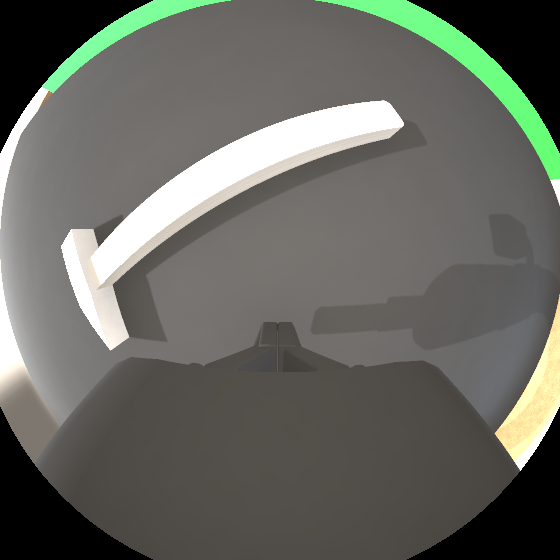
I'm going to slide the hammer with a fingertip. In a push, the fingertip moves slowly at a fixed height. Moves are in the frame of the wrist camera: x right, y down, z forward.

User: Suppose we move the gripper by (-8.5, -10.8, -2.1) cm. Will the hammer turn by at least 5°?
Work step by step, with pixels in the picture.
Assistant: The push goes from (277, 336) to (134, 144).
In the picture, it goes mostly up.
The center of mass is at (99, 267). Projected to the push's height, it's at (94, 268).
The push's line passes right of the center of mass.
Pushing up, right of the center of mass, turns it counterclockwise.
Answer: Yes.

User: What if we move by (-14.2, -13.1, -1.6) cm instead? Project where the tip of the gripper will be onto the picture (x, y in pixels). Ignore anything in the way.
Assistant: (97, 149)

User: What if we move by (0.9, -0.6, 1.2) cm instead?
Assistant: (294, 318)

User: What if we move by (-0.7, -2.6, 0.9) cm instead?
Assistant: (264, 283)
